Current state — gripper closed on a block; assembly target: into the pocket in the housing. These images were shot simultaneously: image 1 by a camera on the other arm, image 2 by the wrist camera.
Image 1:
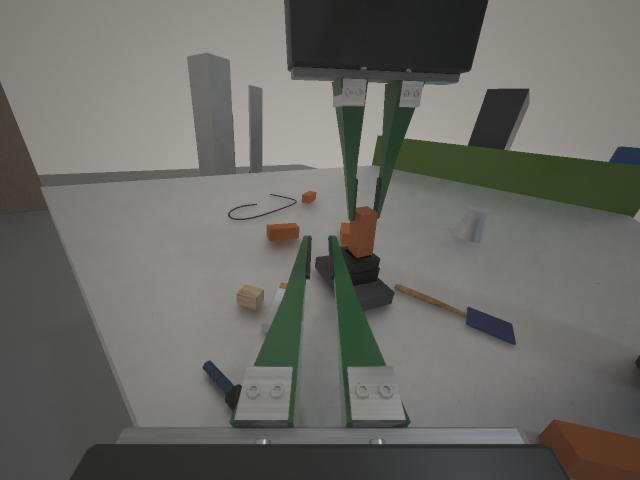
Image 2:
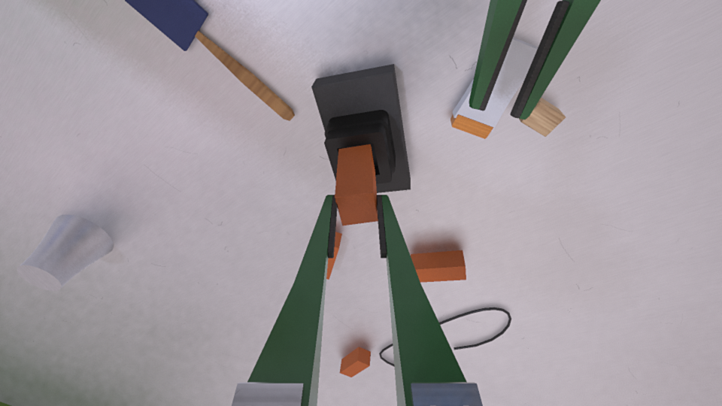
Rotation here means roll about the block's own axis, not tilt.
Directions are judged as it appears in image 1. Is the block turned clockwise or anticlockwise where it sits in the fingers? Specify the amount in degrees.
10° anticlockwise

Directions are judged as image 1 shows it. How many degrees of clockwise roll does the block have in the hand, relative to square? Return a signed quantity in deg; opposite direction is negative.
-10

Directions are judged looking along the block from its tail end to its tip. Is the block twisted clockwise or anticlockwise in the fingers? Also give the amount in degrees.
10° anticlockwise
